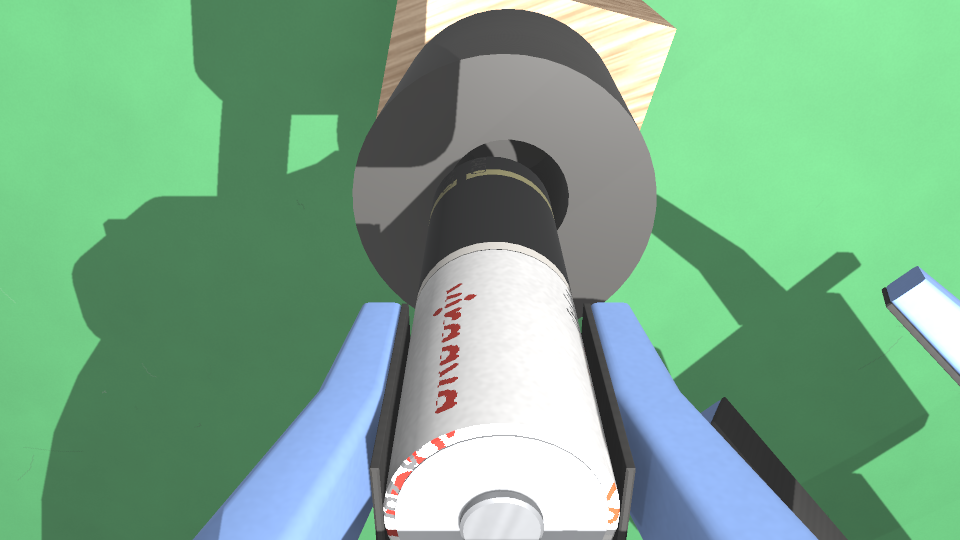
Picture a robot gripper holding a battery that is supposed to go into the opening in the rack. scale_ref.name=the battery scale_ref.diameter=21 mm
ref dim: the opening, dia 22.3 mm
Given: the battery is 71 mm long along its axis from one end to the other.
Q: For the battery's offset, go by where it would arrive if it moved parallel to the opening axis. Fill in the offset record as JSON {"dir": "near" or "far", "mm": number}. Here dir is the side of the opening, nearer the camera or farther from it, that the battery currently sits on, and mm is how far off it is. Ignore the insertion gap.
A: {"dir": "far", "mm": 1.0}

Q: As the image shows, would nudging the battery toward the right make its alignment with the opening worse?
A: No

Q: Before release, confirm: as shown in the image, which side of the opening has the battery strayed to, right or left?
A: Left

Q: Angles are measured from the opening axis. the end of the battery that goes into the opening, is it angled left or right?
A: left

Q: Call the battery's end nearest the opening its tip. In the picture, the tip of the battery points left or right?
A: left

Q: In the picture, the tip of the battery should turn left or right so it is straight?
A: right
